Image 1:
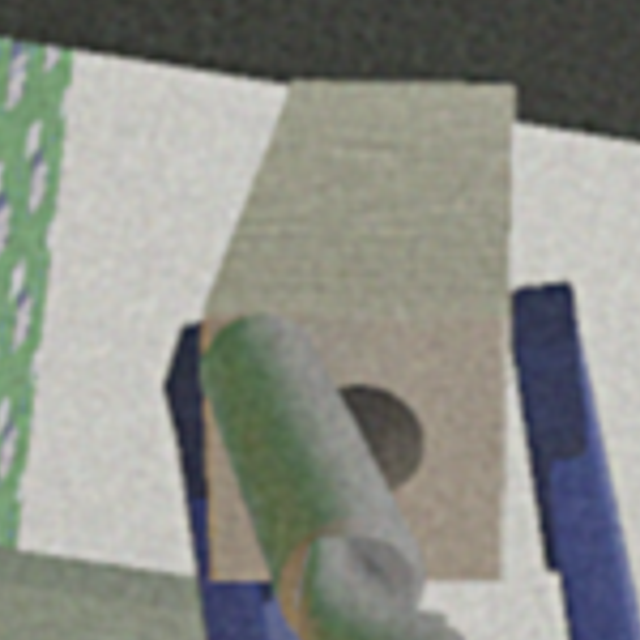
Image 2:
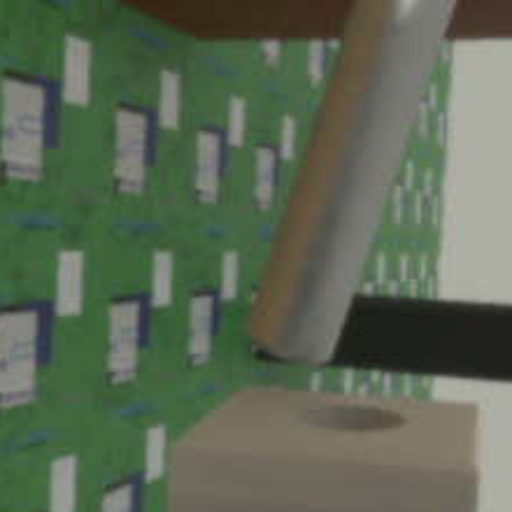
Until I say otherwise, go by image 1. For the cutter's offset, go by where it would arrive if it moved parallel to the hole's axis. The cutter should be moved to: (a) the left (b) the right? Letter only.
b

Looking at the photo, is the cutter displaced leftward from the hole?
Yes

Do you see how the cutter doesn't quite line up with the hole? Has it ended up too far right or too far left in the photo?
It's ended up too far left.

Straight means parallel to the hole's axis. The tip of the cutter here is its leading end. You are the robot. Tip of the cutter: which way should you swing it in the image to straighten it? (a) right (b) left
a

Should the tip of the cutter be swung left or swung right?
It should be swung right.

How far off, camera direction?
6.5 mm too close to the camera.

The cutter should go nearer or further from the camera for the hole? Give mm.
Further, 6.5 mm.

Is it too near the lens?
Yes

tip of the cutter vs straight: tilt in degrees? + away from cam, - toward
+7.0°

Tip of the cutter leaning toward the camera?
No
